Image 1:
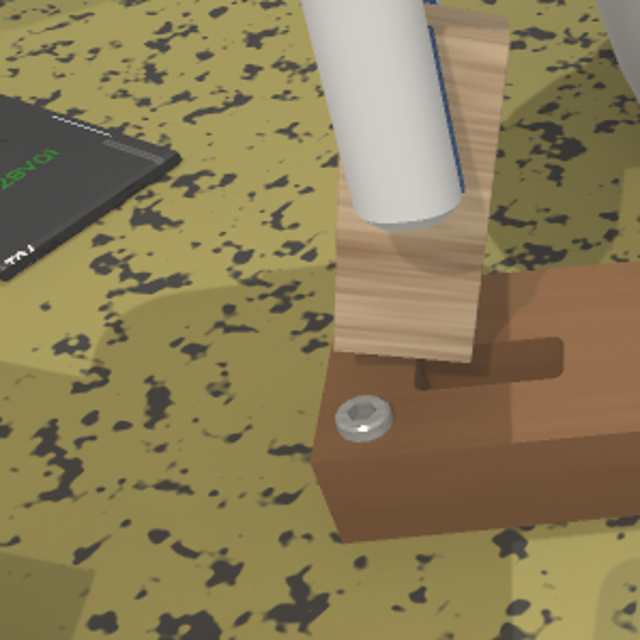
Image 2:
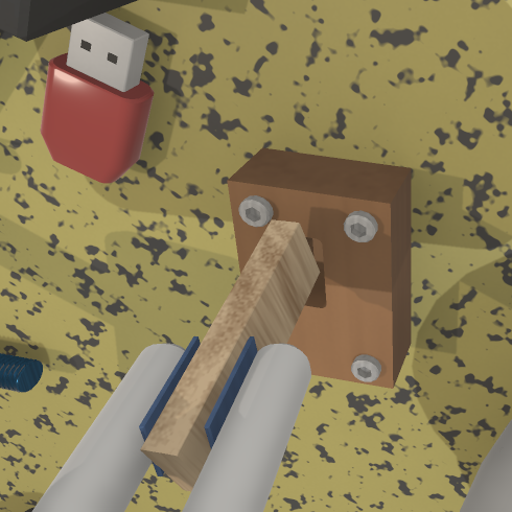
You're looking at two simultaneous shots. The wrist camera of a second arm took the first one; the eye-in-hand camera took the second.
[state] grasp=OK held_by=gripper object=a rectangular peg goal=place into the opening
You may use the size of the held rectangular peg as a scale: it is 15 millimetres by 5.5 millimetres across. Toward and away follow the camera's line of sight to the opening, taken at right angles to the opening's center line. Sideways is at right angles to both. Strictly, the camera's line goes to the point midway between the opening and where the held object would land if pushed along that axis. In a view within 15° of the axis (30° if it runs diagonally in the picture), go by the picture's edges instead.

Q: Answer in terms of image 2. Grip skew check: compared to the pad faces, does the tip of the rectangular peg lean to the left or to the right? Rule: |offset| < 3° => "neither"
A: right

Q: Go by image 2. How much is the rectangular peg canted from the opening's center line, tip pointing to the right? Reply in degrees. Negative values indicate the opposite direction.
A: -8

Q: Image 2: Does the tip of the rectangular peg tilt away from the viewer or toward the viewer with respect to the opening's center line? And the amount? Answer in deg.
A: 15° toward

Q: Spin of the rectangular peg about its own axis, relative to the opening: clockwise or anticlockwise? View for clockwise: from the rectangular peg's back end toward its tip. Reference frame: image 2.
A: anticlockwise

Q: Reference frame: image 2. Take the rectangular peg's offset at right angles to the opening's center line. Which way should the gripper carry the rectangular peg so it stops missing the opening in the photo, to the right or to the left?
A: It should carry it to the right.

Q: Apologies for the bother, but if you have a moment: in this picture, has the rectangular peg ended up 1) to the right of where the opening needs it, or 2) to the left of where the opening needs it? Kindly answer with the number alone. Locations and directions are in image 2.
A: 2

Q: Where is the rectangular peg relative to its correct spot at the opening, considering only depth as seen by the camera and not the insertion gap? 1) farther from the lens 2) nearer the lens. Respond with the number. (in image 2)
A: 2

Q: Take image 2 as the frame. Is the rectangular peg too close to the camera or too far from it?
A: Too close

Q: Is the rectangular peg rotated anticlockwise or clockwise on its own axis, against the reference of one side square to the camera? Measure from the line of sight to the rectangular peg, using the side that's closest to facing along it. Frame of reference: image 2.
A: anticlockwise
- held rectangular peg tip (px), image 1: (403, 341)
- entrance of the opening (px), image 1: (489, 363)
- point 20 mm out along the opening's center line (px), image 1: (452, 214)
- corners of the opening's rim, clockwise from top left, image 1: (417, 349), (563, 336), (563, 377), (412, 391)
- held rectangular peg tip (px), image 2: (296, 247)
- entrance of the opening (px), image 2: (306, 272)
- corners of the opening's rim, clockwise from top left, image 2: (284, 233), (321, 239), (326, 309), (291, 303)
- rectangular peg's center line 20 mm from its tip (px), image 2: (244, 348)
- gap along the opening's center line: 3.8 mm
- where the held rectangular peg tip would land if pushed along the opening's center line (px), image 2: (305, 235)
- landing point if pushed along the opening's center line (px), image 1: (411, 367)
